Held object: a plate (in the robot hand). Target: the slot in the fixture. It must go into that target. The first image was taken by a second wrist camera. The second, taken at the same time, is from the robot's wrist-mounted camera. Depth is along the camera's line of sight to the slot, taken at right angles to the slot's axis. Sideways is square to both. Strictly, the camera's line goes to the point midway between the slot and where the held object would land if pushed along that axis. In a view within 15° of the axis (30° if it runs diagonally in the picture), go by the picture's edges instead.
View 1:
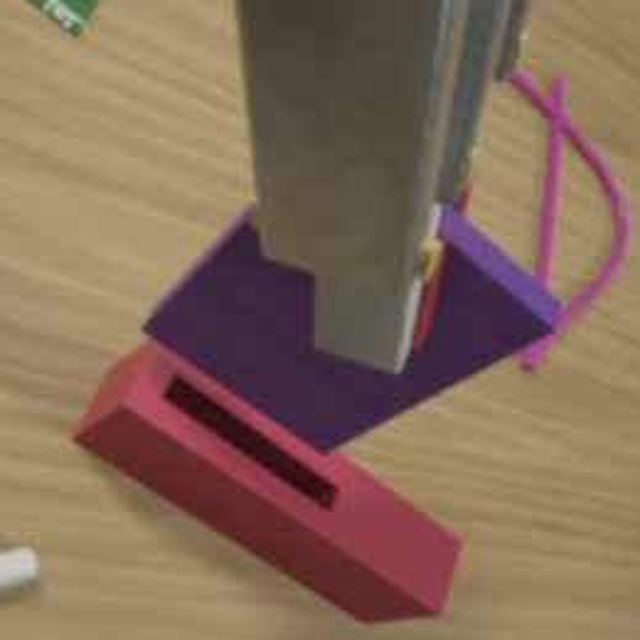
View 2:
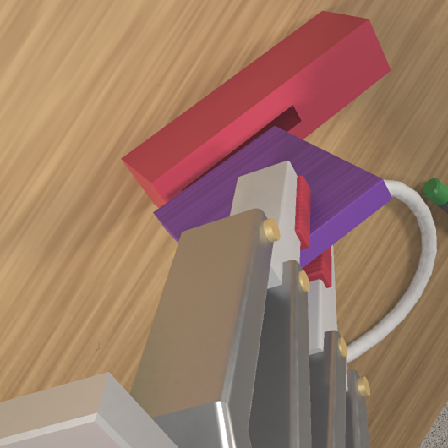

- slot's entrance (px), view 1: (255, 445)
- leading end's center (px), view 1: (240, 385)
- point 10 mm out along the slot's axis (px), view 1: (280, 434)
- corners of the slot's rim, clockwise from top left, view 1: (174, 372), (339, 488), (329, 513), (161, 398)
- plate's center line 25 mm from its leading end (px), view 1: (307, 334)
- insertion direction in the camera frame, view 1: [-0.56, 0.19, 0.81]
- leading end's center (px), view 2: (219, 175)
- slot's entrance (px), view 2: (243, 154)
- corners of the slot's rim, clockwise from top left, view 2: (181, 190), (292, 104), (301, 121), (192, 206)
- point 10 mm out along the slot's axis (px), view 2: (257, 162)
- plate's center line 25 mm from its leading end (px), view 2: (251, 198)
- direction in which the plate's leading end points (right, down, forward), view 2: [-0.46, -0.31, 0.83]
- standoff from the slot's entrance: 0.97 cm
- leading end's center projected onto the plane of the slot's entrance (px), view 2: (207, 167)
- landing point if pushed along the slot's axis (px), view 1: (217, 398)

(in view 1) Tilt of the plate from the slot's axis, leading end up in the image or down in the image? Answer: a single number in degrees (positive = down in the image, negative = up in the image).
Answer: 4.4

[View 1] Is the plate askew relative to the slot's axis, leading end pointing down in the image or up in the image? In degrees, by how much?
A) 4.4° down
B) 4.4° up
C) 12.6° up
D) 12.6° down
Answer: A

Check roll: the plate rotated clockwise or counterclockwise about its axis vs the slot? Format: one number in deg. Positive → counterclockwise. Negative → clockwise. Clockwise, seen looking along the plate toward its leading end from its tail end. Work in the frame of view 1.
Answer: -0.8

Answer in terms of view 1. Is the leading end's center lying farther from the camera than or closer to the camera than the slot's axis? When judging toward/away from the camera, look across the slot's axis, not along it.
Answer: closer

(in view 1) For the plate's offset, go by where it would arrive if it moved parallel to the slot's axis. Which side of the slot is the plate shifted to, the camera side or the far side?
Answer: The camera side, 3.2 mm.

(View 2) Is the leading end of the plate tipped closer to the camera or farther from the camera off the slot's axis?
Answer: farther

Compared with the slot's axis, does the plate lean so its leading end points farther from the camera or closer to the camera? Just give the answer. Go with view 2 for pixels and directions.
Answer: farther
